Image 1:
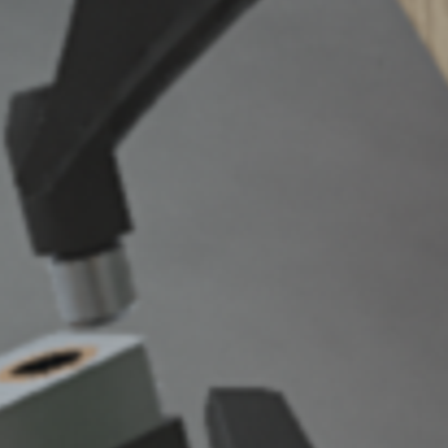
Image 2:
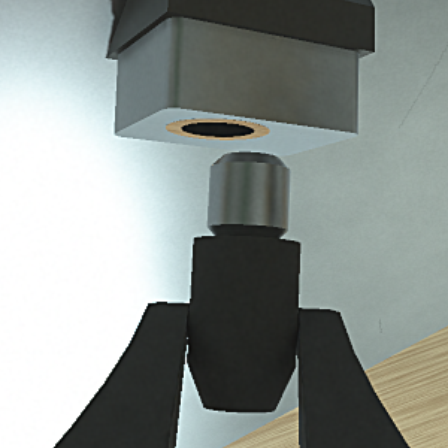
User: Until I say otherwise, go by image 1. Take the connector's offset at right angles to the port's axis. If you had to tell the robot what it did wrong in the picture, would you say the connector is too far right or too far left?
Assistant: I'd say it's too far right.
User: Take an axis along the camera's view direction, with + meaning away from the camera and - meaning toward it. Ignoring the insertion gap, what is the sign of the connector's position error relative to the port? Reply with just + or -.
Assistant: -
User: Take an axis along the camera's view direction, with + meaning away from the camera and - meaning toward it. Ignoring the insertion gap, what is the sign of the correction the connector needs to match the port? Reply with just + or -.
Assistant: +
